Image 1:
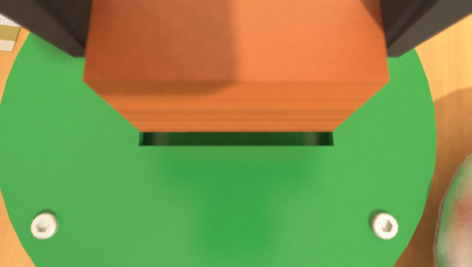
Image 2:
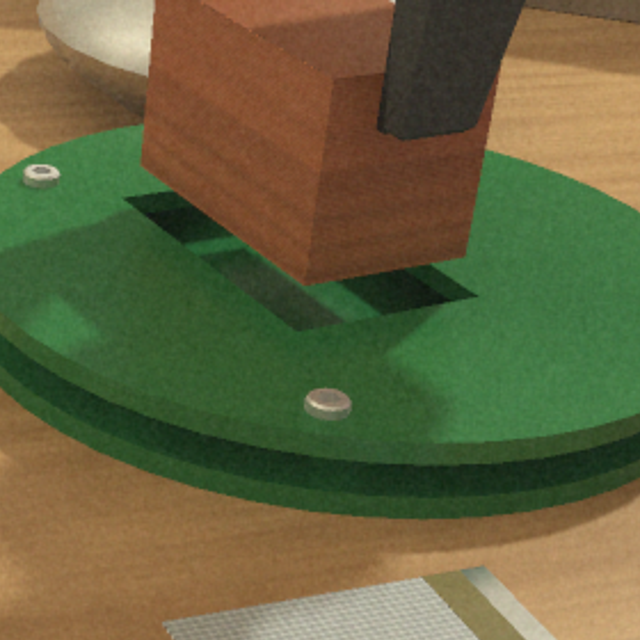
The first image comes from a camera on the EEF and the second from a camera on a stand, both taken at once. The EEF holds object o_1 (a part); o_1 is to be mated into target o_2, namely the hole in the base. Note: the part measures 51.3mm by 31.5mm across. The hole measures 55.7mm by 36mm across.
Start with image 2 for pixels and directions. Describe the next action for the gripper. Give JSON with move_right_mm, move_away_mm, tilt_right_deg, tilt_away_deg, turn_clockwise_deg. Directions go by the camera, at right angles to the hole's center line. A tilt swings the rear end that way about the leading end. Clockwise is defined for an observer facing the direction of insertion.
{"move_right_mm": 0.2, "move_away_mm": 0.2, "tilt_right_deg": 0, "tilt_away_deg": 0, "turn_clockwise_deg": 0}
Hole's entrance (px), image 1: (236, 87)
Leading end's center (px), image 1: (236, 77)
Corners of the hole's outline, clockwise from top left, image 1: (147, 34), (324, 34), (333, 146), (138, 146)
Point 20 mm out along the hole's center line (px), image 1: (236, 54)
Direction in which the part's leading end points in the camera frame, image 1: [0.00, 0.25, 0.97]
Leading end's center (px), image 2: (297, 210)
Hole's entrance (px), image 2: (293, 245)
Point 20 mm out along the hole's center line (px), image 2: (308, 133)
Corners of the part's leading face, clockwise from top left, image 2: (140, 166), (290, 145), (465, 257), (304, 286)
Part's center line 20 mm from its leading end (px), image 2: (312, 95)
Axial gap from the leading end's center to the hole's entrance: 6.4 mm
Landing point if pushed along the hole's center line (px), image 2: (292, 245)
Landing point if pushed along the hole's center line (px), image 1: (236, 86)
